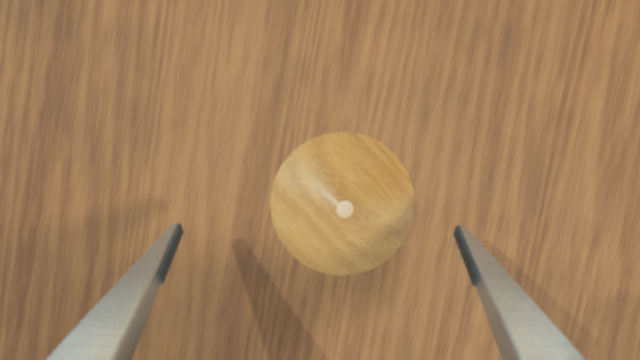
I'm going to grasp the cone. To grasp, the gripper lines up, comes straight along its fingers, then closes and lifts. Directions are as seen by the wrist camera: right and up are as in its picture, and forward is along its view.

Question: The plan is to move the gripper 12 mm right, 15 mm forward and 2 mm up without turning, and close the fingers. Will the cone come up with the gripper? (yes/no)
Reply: no

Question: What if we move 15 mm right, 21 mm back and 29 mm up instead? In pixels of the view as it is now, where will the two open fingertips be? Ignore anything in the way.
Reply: [203, 148] and [522, 150]
